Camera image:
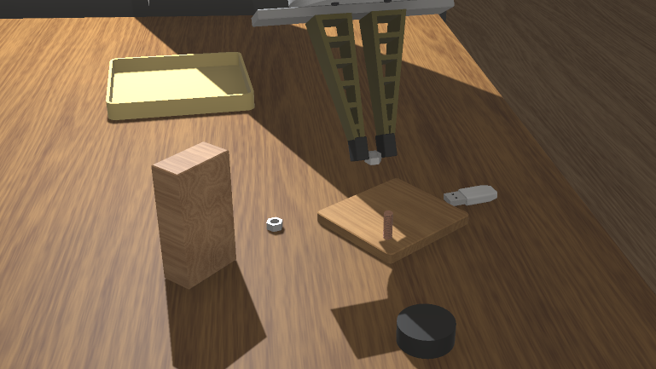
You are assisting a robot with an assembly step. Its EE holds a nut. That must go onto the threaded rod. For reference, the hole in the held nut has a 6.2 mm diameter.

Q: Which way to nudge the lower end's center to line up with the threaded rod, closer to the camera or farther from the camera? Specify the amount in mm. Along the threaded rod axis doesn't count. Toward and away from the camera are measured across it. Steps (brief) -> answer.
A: Lower end at (373, 161), threaded rod at (388, 212)
Gap along the axis ≈ 22.3 mm
Pushed straight on, it lands at (372, 191)
Its miss has a component of 20.3 px farther from the camera
Scale that way ≈ 0.76 px/mm
Offset = 20.3 / 0.76 = 26.7 mm
Answer: closer, 26.7 mm
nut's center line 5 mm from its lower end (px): (373, 154)
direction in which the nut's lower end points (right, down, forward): [-0.04, 0.86, 0.51]
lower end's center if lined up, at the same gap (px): (389, 181)
